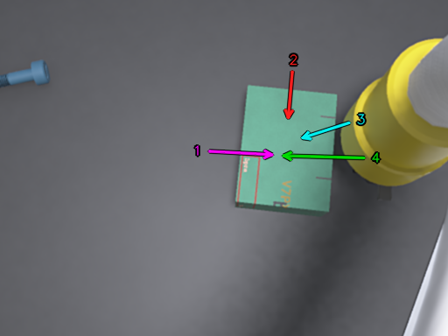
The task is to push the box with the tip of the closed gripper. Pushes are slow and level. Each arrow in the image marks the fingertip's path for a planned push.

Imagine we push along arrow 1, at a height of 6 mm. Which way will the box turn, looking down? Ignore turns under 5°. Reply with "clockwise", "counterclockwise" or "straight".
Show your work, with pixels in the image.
The push goes from (209, 151) to (271, 154).
In the image, it goes mostly right.
The center of mass is at (284, 152).
The push's line passes through the center of mass.
Pushing right, through the center of mass, slides it with almost no turn.
Answer: straight
